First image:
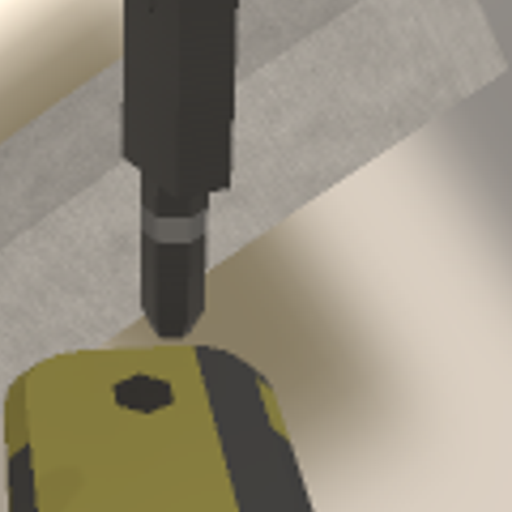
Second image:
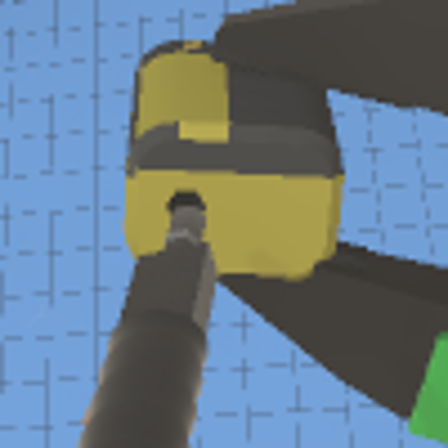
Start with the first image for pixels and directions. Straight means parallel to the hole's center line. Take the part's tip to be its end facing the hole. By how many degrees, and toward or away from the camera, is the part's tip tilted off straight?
6 degrees, toward the camera.
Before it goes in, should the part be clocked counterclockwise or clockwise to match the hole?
clockwise
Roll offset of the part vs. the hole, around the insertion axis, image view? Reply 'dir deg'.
ccw 19
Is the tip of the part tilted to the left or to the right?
The tip is tilted to the right.
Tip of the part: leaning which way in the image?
Right
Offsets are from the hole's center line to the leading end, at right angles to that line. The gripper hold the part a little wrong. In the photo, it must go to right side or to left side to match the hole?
Left side
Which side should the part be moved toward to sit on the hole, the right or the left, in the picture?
left
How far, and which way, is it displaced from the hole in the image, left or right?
2.0 mm right
